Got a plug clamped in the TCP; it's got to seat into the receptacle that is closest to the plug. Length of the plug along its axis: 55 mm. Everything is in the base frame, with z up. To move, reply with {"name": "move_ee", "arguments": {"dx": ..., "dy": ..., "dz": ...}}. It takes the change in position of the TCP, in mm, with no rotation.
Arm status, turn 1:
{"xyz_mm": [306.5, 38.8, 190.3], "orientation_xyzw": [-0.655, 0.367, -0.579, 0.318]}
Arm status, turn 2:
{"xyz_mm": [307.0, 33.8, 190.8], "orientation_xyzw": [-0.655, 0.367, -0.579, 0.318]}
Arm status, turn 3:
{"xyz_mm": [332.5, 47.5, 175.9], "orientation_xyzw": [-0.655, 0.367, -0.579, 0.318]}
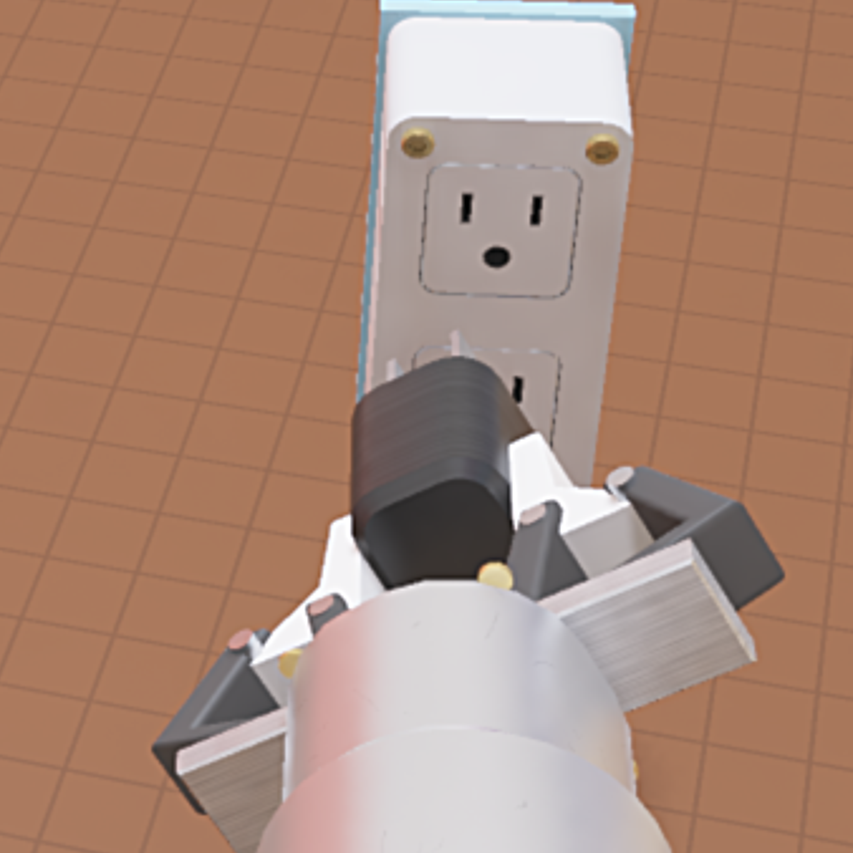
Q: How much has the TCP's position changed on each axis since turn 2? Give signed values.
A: [25.5, 13.7, -14.9]
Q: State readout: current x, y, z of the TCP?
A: [332.5, 47.5, 175.9]
